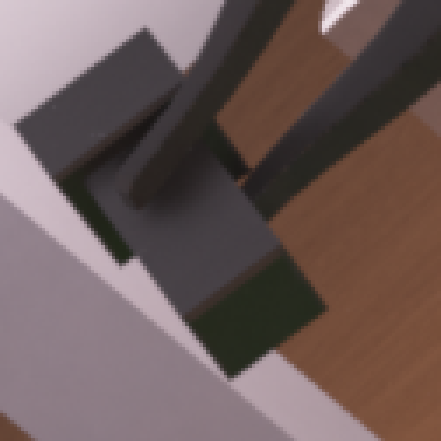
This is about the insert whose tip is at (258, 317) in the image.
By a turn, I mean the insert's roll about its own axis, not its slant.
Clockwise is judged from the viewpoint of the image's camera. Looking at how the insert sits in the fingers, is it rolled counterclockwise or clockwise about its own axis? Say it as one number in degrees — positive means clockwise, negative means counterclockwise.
-4
